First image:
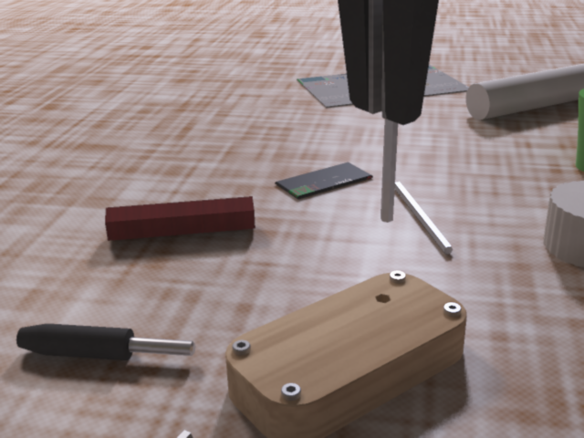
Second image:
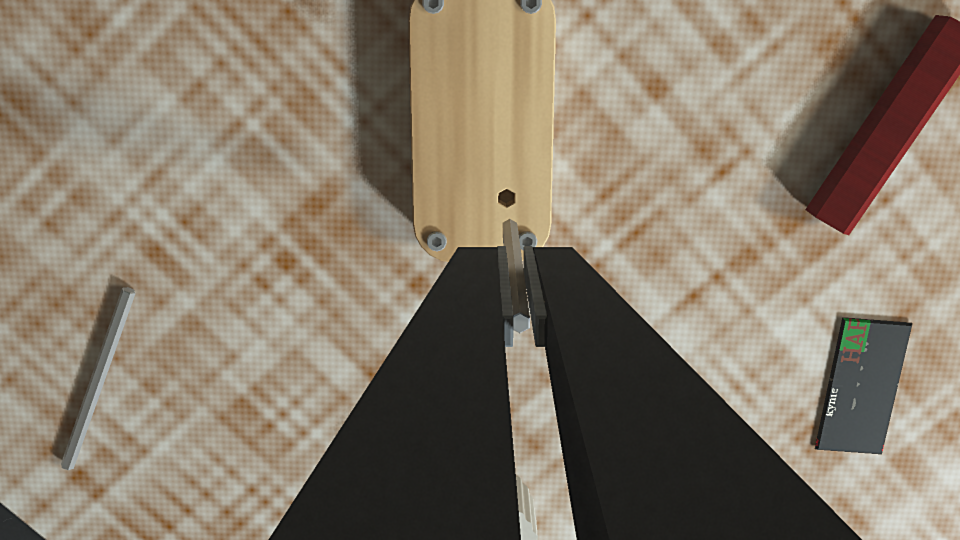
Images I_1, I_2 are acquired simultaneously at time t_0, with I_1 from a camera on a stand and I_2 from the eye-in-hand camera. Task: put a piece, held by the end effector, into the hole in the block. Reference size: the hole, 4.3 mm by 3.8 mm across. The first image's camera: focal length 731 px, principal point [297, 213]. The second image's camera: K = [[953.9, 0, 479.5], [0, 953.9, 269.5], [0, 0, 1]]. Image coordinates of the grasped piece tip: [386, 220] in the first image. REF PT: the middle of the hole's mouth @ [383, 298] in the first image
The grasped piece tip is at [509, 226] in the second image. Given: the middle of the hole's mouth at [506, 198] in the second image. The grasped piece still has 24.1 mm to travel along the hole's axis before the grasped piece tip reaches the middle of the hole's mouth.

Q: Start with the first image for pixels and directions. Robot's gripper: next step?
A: It's lined up and straight, so guide it straight in.
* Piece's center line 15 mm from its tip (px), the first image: [389, 166]
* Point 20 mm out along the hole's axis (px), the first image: [385, 234]
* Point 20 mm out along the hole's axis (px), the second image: [509, 220]
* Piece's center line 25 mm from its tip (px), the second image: [513, 264]
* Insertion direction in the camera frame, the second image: [0.00, -0.31, 0.95]
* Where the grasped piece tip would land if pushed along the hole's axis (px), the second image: [506, 198]
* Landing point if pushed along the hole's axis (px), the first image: [383, 298]
